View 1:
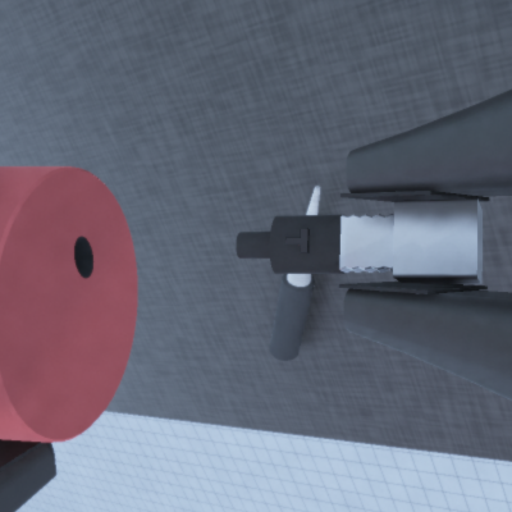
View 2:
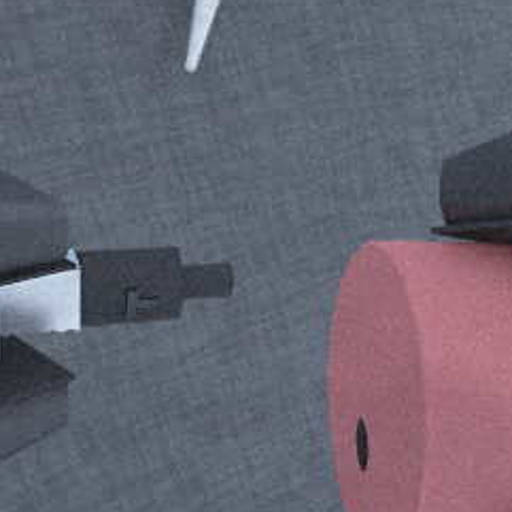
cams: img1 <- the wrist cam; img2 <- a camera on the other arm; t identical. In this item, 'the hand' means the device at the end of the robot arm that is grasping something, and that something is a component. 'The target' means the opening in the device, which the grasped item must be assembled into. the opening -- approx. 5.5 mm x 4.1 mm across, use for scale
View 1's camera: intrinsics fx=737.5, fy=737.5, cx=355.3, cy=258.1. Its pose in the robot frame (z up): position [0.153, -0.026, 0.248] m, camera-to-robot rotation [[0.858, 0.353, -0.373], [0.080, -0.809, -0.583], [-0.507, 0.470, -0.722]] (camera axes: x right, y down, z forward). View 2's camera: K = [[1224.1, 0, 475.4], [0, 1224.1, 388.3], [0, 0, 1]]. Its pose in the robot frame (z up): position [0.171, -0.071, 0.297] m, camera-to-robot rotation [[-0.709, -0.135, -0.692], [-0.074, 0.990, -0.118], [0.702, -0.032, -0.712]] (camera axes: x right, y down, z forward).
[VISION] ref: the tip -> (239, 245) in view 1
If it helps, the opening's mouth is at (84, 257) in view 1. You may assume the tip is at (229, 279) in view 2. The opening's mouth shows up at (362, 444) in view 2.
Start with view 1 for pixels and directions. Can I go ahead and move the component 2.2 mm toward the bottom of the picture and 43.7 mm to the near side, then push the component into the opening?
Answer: Not yet. Swing the component's tail end 5° to the far side, pivoting on its tip. Turn it 44° counterclockwise, as seen from its tail end. Then make that move, and guide it straight in.

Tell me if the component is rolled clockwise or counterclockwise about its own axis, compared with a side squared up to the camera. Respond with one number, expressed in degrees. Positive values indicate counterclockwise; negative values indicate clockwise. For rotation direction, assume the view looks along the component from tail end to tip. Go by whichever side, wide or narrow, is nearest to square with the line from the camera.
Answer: -9

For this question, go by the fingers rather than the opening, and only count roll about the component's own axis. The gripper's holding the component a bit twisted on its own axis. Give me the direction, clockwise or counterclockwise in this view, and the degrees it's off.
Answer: Clockwise, 9°

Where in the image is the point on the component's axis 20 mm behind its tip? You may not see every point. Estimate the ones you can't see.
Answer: (349, 244)

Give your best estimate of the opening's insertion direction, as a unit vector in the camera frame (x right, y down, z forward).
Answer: [-0.99, -0.02, 0.15]

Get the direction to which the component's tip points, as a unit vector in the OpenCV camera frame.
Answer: [-0.97, 0.00, 0.24]

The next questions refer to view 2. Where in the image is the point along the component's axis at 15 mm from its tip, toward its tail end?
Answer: (110, 287)

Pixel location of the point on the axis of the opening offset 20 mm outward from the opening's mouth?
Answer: (158, 456)

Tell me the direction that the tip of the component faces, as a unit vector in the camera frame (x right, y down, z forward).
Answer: [0.89, -0.11, 0.44]

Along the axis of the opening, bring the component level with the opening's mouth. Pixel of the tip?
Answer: (268, 279)

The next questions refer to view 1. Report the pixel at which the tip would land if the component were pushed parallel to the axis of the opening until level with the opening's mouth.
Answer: (212, 244)
